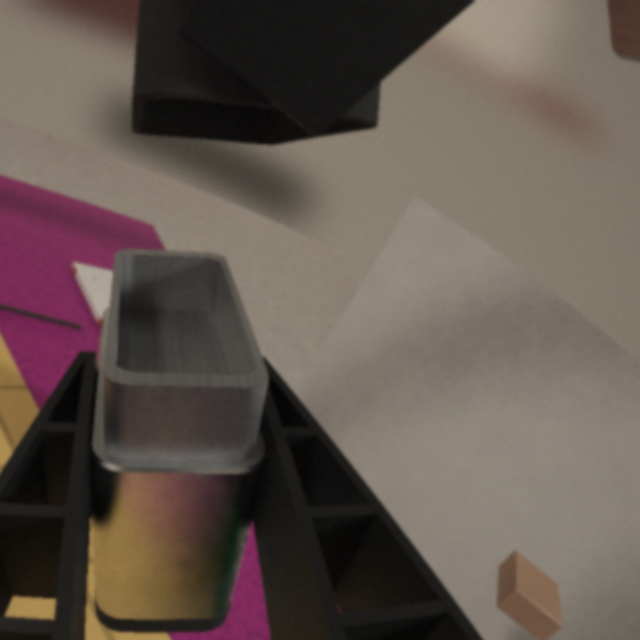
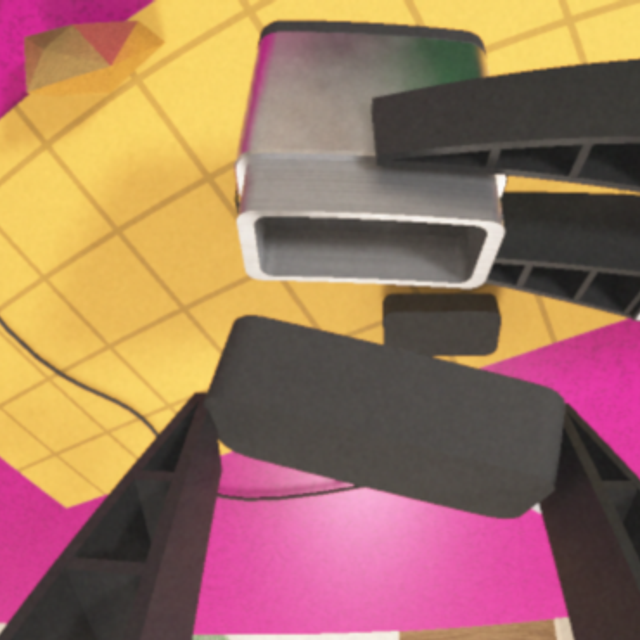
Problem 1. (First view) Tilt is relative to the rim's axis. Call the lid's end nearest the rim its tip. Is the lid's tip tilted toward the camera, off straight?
Yes.
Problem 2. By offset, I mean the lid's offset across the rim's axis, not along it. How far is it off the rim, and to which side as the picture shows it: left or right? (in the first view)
5.4 mm to the right
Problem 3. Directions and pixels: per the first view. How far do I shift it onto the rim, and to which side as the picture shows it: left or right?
5.4 mm to the left
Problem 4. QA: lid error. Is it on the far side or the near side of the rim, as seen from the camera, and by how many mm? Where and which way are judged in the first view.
Near side, 3.6 mm
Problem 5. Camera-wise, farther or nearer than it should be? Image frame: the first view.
Nearer
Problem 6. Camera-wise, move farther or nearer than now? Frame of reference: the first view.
Farther
